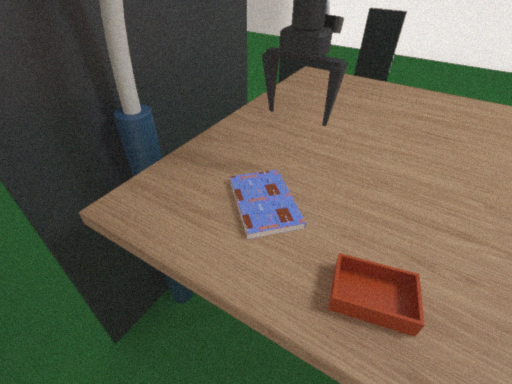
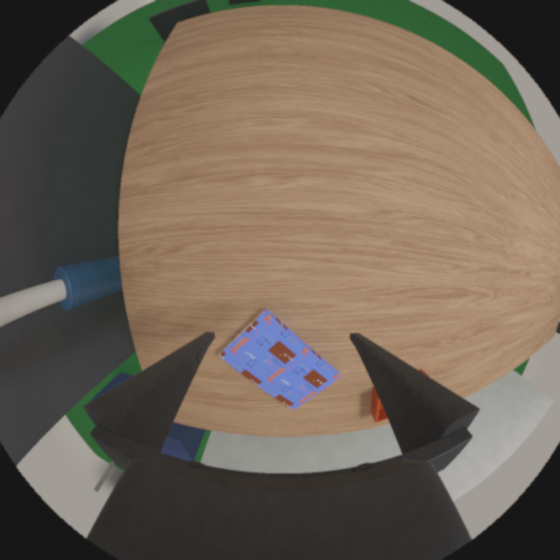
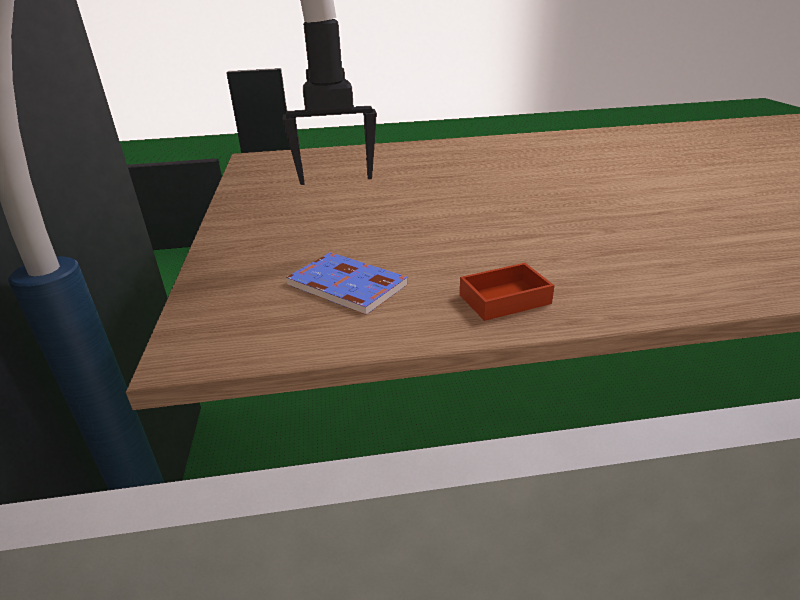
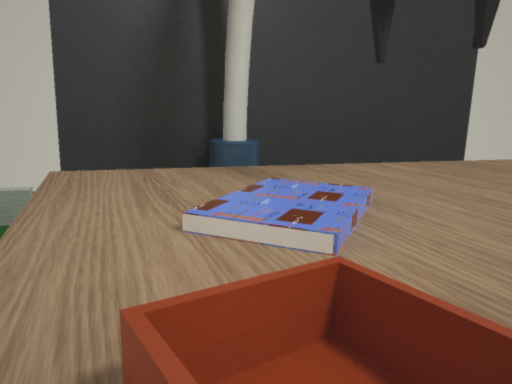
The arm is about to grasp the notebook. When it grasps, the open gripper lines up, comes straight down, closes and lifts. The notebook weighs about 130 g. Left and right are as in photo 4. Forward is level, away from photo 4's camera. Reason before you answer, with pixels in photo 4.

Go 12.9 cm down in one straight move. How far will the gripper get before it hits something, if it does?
Path of the gripper's tip: (422, 56) to (405, 221)
Height above the table: 11.6 cm to -1.3 cm
After 11.7 cm, a finger hits the table at (455, 221).
Answer: About 11.7 cm
